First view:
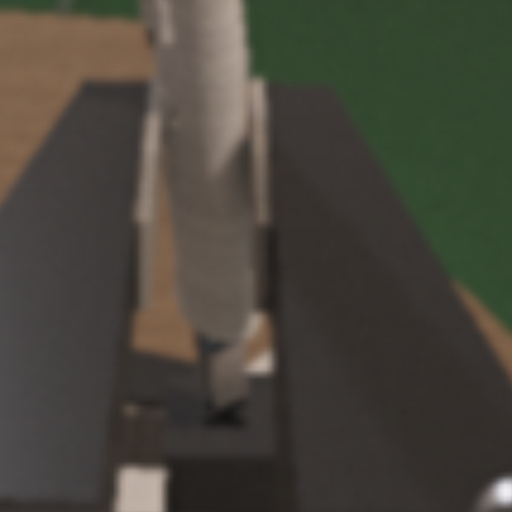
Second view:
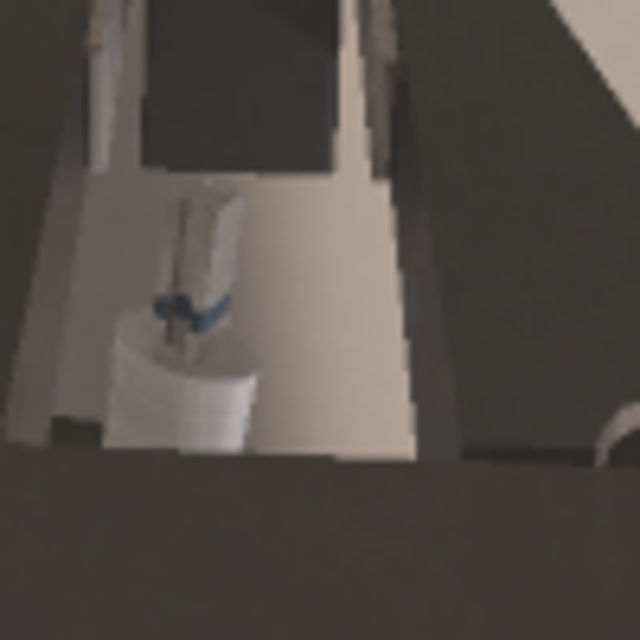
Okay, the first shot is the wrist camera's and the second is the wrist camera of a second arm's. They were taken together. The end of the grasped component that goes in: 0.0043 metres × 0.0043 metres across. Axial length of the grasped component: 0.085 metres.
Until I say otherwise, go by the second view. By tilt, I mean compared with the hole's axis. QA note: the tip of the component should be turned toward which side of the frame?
Left
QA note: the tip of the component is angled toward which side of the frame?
Right
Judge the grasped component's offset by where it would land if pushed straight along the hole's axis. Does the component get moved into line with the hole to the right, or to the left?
right
